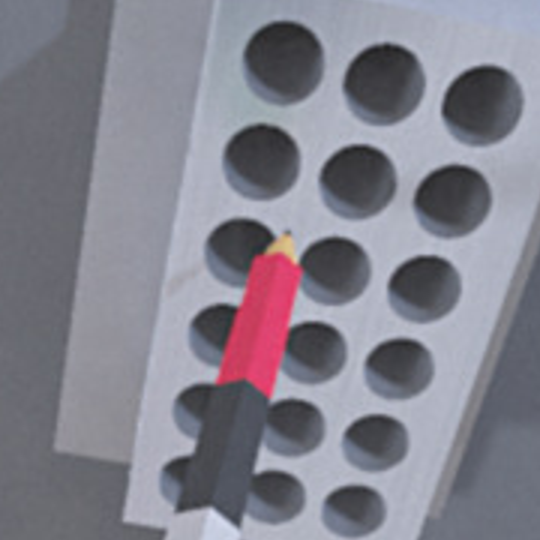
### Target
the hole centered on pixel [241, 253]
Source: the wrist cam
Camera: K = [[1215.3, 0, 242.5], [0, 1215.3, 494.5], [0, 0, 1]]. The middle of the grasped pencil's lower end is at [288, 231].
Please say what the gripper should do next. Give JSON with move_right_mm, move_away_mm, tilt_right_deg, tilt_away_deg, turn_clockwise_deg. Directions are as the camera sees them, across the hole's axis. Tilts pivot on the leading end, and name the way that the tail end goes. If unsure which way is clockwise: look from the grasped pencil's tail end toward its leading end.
{"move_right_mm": -8.1, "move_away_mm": 9.5, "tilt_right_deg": 7, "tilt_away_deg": 0, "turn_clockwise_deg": 0}
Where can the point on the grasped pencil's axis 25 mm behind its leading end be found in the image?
[270, 295]
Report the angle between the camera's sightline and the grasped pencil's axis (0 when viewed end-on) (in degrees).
23
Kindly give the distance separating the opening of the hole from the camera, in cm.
22.4 cm
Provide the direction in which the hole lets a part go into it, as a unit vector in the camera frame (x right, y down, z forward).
[0.01, -0.57, 0.82]
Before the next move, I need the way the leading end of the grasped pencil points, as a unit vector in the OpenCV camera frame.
[0.14, -0.56, 0.81]
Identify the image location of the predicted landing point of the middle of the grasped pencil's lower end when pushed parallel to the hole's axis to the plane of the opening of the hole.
[286, 202]
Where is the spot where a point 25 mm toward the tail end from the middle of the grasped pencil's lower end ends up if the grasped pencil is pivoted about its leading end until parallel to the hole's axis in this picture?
[291, 296]
